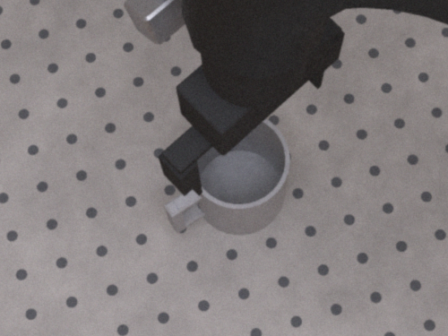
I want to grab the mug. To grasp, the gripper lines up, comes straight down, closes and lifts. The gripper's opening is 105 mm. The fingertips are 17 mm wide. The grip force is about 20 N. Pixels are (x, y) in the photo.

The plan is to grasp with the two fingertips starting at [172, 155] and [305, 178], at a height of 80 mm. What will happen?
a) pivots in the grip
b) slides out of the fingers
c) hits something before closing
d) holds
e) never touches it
d
